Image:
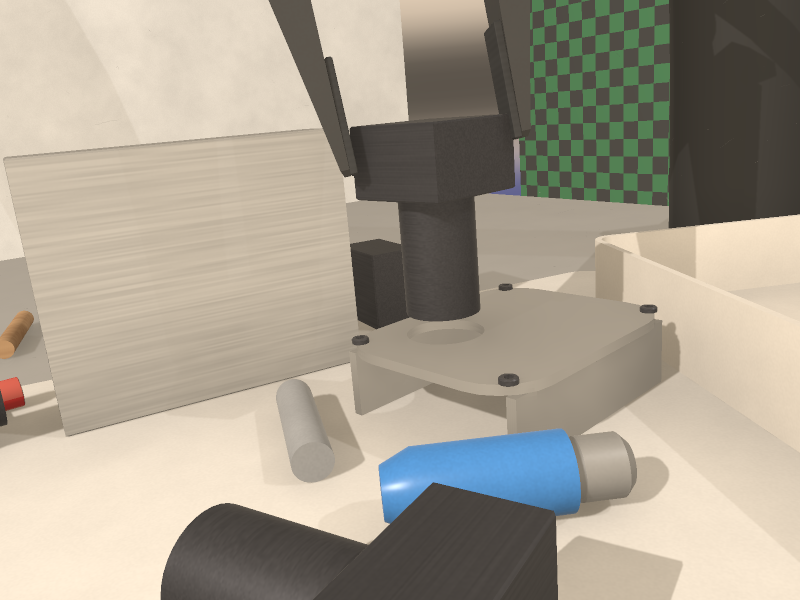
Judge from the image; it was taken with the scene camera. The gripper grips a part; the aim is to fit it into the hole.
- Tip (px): (443, 310)
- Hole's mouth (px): (445, 331)
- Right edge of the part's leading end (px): (480, 307)
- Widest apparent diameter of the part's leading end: 73 px
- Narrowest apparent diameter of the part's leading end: 21 px
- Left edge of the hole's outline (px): (407, 334)
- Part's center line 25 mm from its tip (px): (437, 228)
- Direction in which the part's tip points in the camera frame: [0.08, 0.96, 0.26]
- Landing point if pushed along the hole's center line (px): (444, 331)
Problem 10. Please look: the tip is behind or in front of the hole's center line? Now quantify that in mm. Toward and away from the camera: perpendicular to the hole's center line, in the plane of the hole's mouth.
0.2 mm behind
